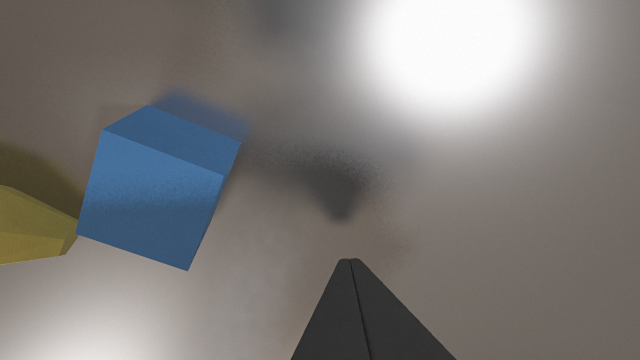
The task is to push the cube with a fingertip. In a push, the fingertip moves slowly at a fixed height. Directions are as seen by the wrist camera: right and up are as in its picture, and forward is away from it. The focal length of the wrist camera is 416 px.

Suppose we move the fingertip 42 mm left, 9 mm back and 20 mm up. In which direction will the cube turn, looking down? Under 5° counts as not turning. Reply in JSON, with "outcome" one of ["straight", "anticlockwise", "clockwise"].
{"outcome": "straight"}
